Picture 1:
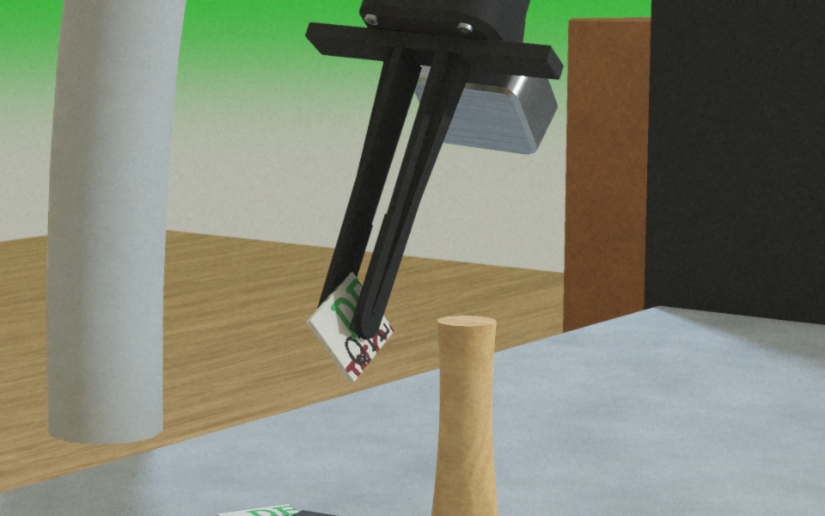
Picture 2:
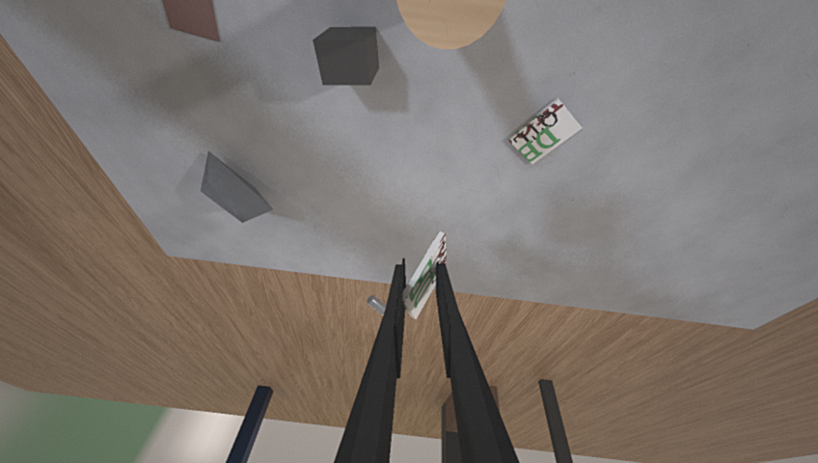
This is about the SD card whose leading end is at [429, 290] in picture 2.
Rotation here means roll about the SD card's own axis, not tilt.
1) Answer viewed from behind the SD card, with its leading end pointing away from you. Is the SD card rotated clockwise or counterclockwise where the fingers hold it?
clockwise

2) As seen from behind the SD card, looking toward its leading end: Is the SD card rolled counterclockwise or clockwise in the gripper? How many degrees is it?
clockwise, 31.7°
